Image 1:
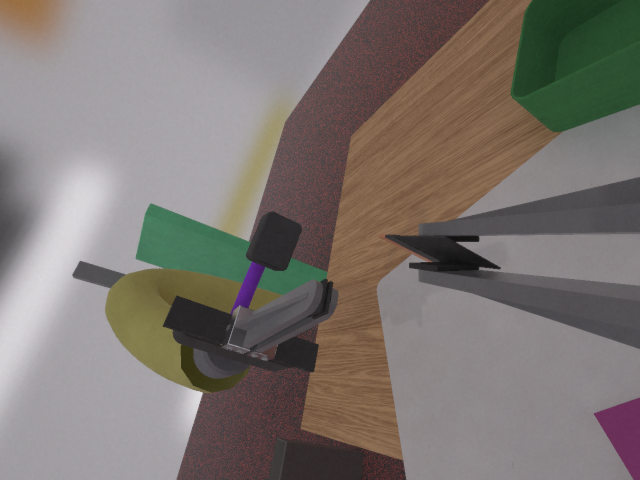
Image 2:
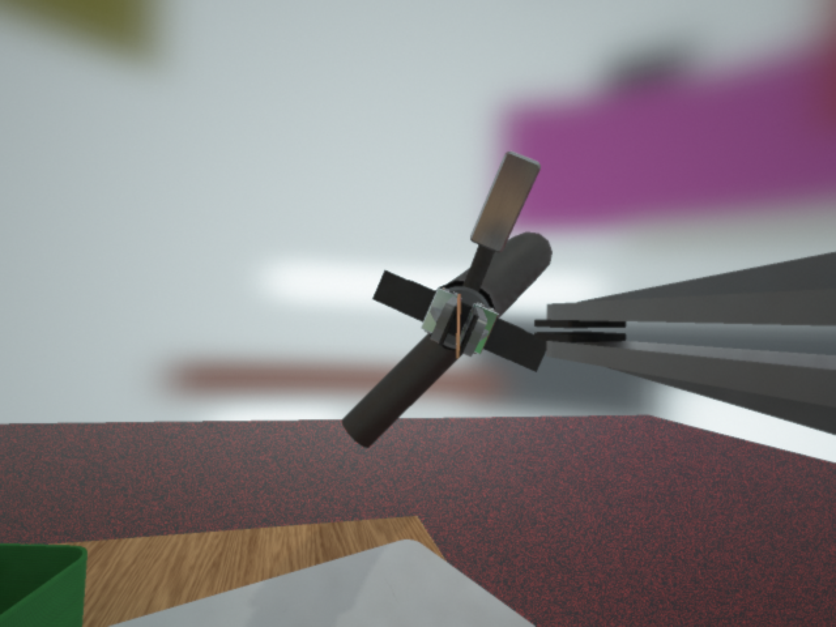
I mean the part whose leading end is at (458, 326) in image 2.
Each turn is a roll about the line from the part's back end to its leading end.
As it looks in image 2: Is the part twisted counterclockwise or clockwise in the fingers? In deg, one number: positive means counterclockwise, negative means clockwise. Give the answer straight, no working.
23
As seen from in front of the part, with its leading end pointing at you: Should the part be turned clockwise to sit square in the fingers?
Yes
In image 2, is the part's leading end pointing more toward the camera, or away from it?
Toward
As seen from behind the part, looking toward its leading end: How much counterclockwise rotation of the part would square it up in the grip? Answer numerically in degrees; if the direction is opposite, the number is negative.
23
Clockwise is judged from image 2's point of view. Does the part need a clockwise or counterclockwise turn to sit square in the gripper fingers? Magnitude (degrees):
Clockwise, 23 degrees
